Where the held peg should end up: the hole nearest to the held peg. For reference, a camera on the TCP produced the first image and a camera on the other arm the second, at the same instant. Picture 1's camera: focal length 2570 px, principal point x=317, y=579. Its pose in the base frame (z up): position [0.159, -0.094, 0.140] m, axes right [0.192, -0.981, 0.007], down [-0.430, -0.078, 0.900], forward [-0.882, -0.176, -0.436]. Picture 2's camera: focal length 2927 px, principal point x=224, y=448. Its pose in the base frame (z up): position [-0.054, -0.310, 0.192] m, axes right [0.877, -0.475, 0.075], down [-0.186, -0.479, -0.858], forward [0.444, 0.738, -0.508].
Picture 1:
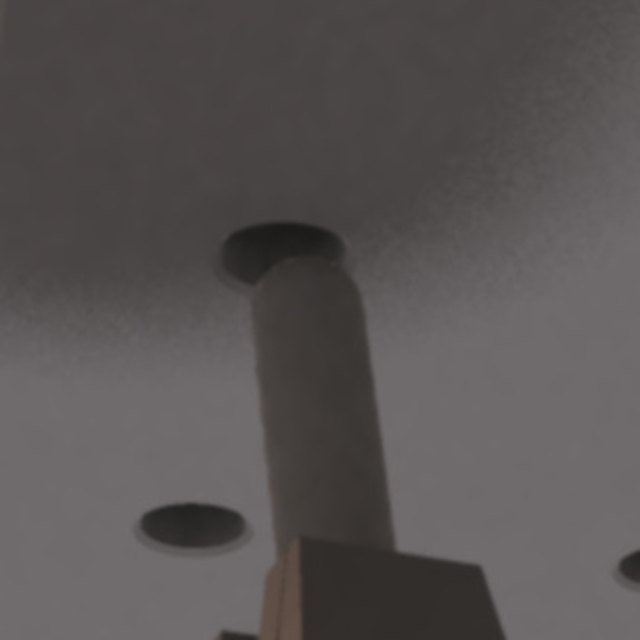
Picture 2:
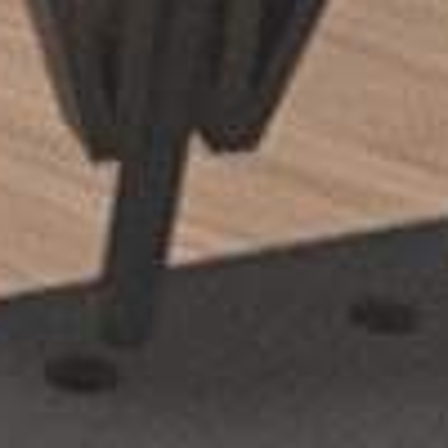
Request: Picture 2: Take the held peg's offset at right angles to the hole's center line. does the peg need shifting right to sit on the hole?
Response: no

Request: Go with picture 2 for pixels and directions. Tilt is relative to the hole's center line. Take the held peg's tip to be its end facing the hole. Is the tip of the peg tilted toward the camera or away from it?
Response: away

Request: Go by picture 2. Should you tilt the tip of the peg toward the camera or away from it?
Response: toward

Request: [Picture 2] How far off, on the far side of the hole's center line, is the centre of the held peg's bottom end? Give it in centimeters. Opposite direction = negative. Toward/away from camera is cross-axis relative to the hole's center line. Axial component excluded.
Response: 0.13

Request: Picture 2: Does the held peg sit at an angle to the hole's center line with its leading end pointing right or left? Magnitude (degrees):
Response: 6 deg left

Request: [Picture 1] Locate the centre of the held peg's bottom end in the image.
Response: x=301, y=268

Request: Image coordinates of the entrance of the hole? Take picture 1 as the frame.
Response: x=283, y=262

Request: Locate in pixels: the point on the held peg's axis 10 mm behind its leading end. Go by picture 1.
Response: x=322, y=438

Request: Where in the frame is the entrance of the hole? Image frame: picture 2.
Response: x=83, y=373

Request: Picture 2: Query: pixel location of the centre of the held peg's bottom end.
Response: x=120, y=344

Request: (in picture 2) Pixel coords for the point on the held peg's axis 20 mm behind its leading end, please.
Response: x=156, y=141

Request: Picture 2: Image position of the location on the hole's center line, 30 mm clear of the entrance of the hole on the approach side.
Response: x=101, y=52

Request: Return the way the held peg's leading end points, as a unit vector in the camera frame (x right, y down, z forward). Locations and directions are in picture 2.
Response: [-0.17, 0.83, 0.54]

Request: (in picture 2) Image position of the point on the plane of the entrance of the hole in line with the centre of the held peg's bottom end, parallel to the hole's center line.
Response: x=118, y=368

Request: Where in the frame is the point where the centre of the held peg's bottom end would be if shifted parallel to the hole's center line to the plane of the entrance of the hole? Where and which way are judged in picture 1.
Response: x=301, y=228

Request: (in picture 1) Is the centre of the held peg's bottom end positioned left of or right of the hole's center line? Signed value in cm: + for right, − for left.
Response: 0.09

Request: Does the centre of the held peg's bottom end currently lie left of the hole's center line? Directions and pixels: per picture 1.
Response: no

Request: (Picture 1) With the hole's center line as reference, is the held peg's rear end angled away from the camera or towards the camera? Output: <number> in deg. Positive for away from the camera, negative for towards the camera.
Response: -3

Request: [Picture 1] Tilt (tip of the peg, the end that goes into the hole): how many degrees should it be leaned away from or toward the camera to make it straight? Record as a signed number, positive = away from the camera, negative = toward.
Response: -3°
